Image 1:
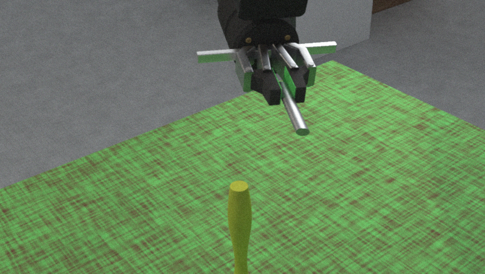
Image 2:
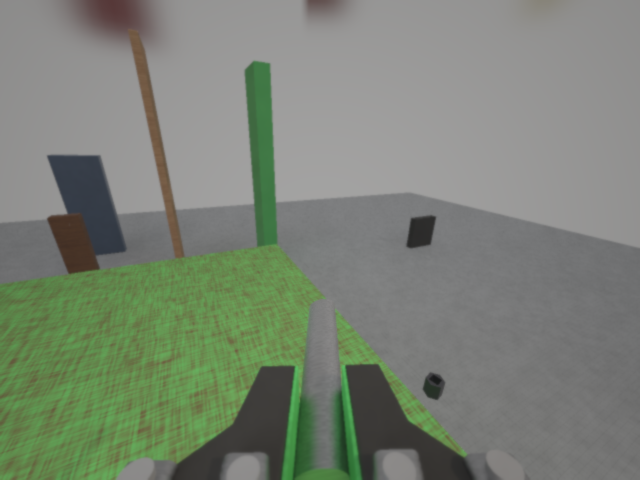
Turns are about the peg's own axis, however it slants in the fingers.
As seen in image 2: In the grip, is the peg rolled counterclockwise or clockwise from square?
counterclockwise
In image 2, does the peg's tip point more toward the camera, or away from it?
away
